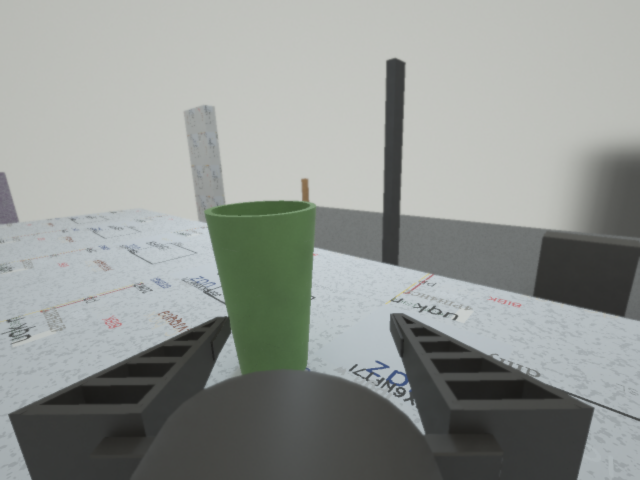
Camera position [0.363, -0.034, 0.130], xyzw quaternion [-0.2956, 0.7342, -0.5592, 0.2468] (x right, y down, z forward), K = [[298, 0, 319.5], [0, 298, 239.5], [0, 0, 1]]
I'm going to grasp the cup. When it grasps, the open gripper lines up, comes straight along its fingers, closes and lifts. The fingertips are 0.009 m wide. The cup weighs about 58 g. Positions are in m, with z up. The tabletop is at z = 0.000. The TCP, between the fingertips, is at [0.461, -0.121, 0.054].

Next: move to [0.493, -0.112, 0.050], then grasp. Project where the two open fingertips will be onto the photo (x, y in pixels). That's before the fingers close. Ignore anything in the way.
[188, 315] and [330, 312]

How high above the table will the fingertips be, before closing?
0.050 m

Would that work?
No.
